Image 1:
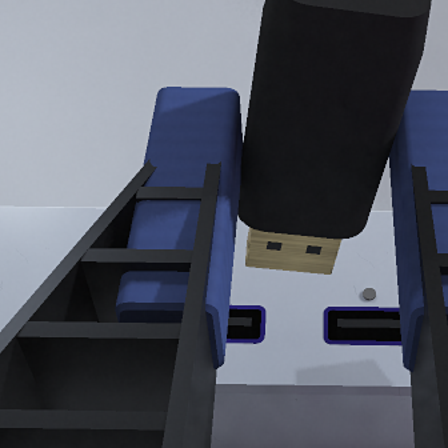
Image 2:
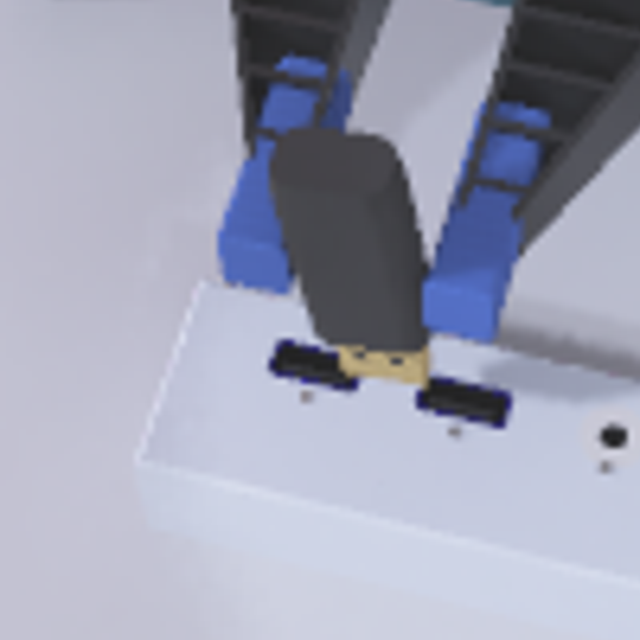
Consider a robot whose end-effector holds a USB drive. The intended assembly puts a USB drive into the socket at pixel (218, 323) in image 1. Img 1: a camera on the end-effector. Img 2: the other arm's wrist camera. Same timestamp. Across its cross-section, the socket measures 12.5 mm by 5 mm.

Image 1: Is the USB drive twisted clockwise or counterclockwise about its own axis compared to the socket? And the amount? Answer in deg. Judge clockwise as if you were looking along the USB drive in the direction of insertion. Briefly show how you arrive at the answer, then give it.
Across its tip, its midline runs from [245, 254] to [331, 262]
Matched to the socket, that would run from [245, 254] to [331, 262]
So it's rolled about 0°
Answer: 0°
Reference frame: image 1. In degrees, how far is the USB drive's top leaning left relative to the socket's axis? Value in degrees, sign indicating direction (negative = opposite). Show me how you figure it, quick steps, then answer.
Tip at [288, 258]
30 mm back along its center line: [323, 109]
If it were straight, that would be at [285, 104]
The difference has a component of 37.6 px right
At about 8.74 px/mm, that's 37.6 / 8.74 = 4.3 mm
Its top leans asin(4.3 / 30) = 8° that way, so its tip points left
Answer: -8
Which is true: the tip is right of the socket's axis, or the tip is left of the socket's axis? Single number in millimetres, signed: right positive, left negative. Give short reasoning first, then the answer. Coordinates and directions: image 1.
Tip at [288, 258], socket at [218, 323]
Gap along the axis ≈ 11.6 mm
Pushed straight in, it lands at [289, 303]
Its miss has a component of 72.9 px right
Scale that way ≈ 6.83 px/mm
Offset = 72.9 / 6.83 = 10.7 mm
Answer: +10.7
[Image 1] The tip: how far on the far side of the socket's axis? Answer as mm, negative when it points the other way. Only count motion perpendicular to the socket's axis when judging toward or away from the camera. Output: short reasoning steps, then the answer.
Image 1: tip at [288, 258], socket at [218, 323]
Image 2: tip at [388, 366], socket at [464, 400]
Let g be the gap along the axis, d the offset away from image 1's camera, and s the offset to the right in image 1
s ≈ 10.7 mm
In image 1 it looks 7.3 mm out along the axis: 0.53 g + 0.85 d - 0.07 s = 7.3
In image 2 it looks 4.2 mm out along the axis: 0.47 g - 0.88 d + 0.07 s = 4.2
Solving: g = 11.6 mm, d = 2.3 mm
Answer: +2.3
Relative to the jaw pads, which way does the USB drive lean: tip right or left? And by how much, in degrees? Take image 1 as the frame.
Left, 8°
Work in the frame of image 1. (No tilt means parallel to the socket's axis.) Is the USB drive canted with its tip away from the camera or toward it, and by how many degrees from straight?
Tip away from the camera, 2°
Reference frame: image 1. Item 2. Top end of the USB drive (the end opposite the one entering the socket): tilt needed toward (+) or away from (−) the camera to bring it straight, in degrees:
-2°
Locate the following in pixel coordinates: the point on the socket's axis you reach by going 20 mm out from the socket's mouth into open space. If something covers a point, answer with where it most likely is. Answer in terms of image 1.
[207, 241]
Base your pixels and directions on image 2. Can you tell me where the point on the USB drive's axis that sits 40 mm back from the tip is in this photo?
[343, 200]
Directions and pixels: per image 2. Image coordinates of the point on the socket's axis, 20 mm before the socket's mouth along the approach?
[468, 332]
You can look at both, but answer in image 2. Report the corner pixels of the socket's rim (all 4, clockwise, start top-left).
[426, 376], [510, 396], [501, 425], [417, 405]
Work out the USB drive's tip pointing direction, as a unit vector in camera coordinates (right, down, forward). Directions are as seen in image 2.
[0.12, 0.46, 0.88]
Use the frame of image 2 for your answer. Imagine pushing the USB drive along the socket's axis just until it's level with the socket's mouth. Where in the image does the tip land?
[388, 405]
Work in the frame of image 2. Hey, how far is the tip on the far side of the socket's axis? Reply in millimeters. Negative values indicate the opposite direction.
-1.0
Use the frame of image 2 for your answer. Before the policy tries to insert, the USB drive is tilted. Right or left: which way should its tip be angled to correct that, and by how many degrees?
Left, 8 degrees
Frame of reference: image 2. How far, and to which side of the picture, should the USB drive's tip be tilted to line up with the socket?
8° to the left
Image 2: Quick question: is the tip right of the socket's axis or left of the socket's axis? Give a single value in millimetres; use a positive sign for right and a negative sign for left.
-10.9
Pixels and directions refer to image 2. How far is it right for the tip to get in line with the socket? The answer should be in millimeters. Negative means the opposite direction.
+10.9
